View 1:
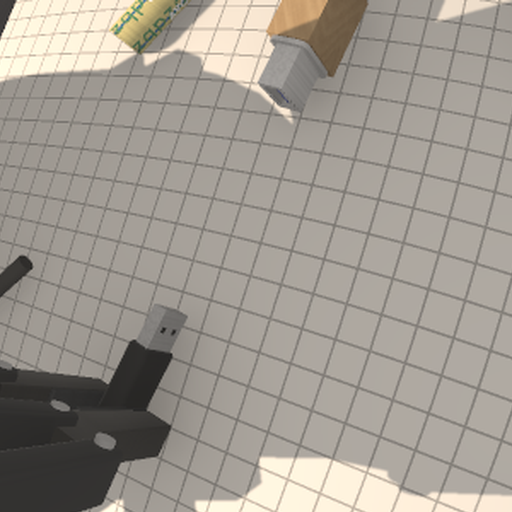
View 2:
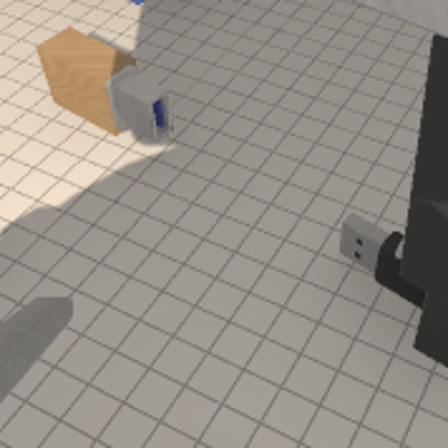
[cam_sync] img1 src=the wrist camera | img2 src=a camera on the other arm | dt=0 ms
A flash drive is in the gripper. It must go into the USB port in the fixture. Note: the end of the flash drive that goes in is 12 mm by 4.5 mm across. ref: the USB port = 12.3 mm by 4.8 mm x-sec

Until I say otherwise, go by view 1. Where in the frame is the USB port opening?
(279, 97)

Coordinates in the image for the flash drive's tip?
(171, 309)

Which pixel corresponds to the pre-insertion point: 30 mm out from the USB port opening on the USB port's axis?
(234, 193)

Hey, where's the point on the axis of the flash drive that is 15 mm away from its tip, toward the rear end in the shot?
(148, 356)

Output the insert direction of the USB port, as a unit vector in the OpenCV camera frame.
[0.42, -0.88, -0.21]

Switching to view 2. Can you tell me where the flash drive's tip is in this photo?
(345, 232)

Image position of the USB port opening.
(161, 117)

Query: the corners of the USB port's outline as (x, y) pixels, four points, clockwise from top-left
(152, 104), (163, 95), (169, 129), (158, 137)

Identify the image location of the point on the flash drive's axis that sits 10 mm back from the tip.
(377, 251)

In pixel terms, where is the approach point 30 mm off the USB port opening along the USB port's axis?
(242, 158)

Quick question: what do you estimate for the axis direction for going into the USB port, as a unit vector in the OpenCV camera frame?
[-0.81, -0.45, 0.36]

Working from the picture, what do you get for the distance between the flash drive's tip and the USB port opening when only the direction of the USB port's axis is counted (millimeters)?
66

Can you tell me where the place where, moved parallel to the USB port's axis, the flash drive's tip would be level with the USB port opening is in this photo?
(153, 130)

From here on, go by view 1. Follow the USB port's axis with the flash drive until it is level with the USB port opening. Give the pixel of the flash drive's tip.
(271, 98)

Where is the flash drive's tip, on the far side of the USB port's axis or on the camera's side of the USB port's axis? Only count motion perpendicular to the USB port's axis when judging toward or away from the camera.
far side

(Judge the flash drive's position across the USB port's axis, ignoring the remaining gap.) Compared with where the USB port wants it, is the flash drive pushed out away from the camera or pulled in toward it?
Pushed out

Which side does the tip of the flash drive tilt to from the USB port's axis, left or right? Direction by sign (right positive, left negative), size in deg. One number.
+3

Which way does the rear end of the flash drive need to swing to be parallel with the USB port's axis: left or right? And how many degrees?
3° right
